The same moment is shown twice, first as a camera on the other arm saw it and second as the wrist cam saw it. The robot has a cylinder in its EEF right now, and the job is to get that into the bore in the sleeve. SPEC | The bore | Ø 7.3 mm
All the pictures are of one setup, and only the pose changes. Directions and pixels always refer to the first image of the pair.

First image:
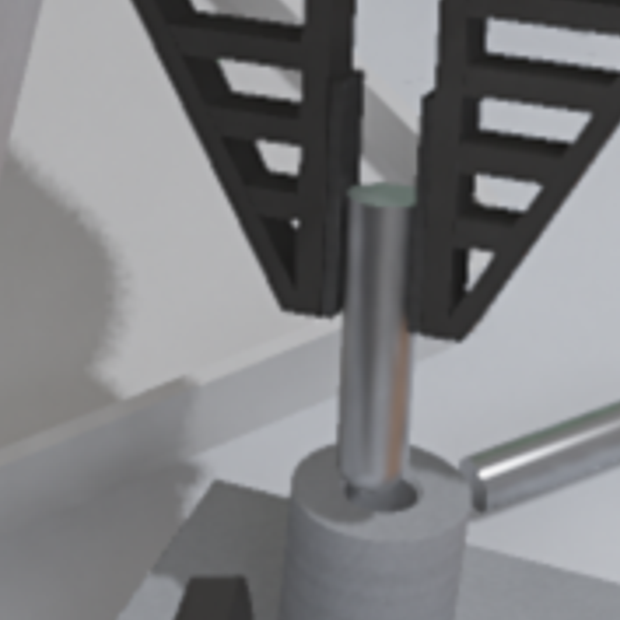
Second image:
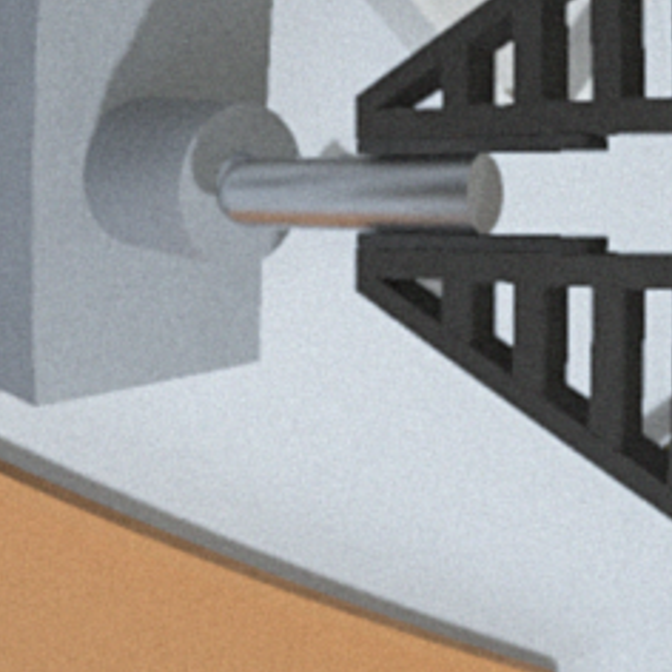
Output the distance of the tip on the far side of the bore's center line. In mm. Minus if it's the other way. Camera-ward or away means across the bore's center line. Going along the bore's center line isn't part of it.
-6
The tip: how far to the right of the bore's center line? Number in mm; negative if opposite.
-1
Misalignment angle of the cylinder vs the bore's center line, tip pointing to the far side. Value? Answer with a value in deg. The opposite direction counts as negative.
-8
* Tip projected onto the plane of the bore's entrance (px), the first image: [367, 518]

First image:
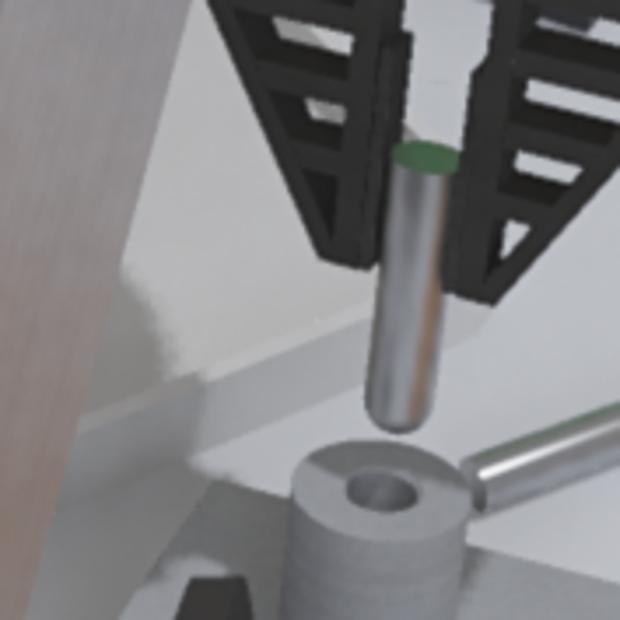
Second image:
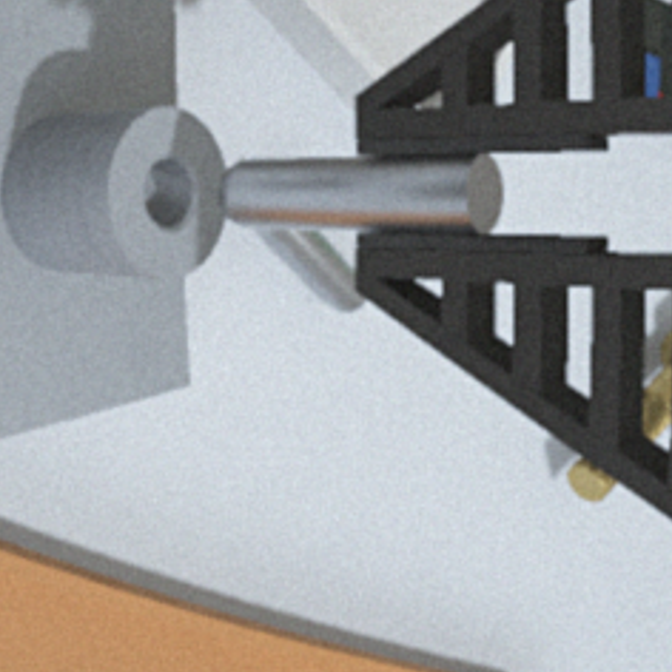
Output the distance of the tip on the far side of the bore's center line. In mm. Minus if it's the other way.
2
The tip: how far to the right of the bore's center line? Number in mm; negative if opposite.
1
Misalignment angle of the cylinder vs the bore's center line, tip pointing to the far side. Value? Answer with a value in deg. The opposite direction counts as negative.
0
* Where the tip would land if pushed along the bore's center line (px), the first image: [389, 478]
